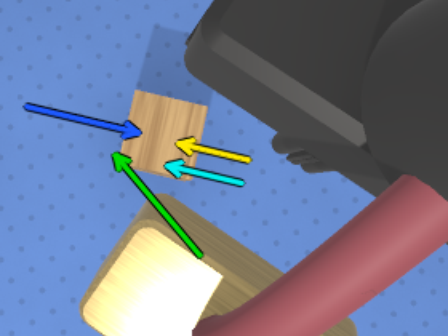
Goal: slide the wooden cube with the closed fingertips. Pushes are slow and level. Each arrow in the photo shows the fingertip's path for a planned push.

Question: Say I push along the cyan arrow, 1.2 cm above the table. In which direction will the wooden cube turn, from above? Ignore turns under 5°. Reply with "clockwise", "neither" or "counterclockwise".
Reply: clockwise
